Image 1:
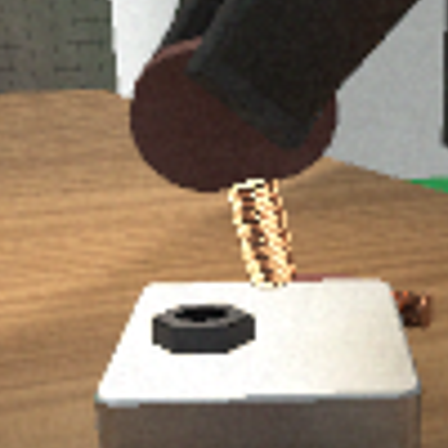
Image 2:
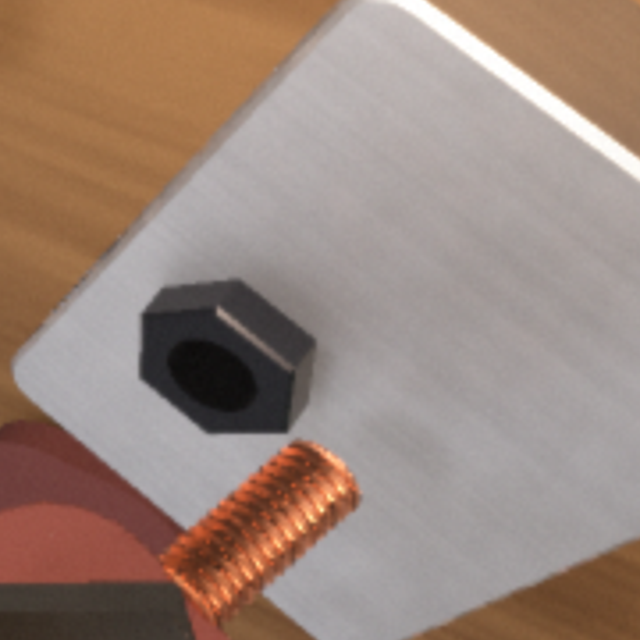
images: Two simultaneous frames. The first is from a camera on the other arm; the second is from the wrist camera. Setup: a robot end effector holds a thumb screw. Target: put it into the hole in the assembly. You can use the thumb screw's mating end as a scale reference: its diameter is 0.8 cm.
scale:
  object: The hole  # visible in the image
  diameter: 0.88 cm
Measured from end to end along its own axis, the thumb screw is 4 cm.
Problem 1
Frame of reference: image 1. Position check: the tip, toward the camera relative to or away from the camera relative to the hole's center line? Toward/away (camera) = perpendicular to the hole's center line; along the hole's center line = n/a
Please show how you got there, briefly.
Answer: Image 1: tip at (274, 278), hole at (201, 314)
Image 2: tip at (324, 473), hole at (211, 375)
Let g be the gap along the axis, d the offset away from image 1's camera, and s the offset to the right in image 1
s ≈ 12.2 mm
In image 1 it looks 5.4 mm out along the axis: 0.97 g + 0.26 d - 0.01 s = 5.4
In image 2 it looks 1.6 mm out along the axis: 0.77 g - 0.64 d + 0.06 s = 1.6
Solving: g = 4.6 mm, d = 4.2 mm
Answer: Away
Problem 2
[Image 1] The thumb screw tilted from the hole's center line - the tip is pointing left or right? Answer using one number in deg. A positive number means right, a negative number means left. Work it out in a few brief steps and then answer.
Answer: Tip at (274, 278)
20 mm back along its center line: (247, 166)
If it were straight, that would be at (268, 155)
The difference has a component of 22.7 px left
At about 6.33 px/mm, that's 22.7 / 6.33 = 3.6 mm
Its tail end leans asin(3.6 / 20) = 10° that way, so its tip points right
Answer: 10
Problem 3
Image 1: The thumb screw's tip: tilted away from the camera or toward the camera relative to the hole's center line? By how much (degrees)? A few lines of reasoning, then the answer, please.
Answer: If it were straight, the thumb screw would be seen about 76° from end-on
It's seen about 63° from end-on
Its tail end leans 76 - 63 = 13° toward the camera, so its tip points away from the camera
Answer: 13 degrees away
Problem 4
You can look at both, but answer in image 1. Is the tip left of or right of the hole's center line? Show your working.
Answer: Tip at (274, 278), hole at (201, 314)
Gap along the axis ≈ 4.6 mm
Pushed straight in, it lands at (275, 305)
Its miss has a component of 73.5 px right
Scale that way ≈ 6.04 px/mm
Offset = 73.5 / 6.04 = 12.2 mm
Answer: Right
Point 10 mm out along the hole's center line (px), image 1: (197, 254)
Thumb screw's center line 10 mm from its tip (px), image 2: (245, 542)
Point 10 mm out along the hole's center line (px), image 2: (160, 444)
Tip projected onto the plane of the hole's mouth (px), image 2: (347, 439)
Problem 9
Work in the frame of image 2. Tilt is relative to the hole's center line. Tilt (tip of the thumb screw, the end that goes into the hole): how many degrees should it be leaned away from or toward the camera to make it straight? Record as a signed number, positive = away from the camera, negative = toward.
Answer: 12°
